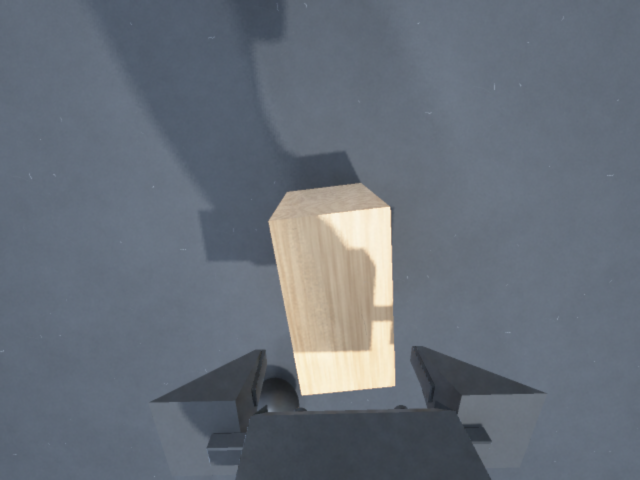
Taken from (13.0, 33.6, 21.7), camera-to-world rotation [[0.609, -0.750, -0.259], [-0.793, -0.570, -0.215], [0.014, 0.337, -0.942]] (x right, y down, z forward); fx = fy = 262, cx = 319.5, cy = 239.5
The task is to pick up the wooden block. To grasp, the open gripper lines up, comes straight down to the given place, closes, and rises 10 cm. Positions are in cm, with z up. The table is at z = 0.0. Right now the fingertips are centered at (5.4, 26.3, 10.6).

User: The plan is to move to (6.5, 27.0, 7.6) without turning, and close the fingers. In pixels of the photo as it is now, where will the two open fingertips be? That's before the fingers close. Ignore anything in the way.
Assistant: (276, 302) and (399, 300)

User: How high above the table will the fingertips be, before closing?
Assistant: 7.6 cm

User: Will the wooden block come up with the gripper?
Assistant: Yes

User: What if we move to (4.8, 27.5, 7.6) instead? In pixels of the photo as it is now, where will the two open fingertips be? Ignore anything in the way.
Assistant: (253, 316) and (374, 314)

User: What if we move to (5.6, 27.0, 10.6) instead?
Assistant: (256, 346) and (402, 343)

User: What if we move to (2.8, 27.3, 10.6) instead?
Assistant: (224, 377) and (364, 373)

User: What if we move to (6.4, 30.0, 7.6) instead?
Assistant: (232, 278) and (361, 275)
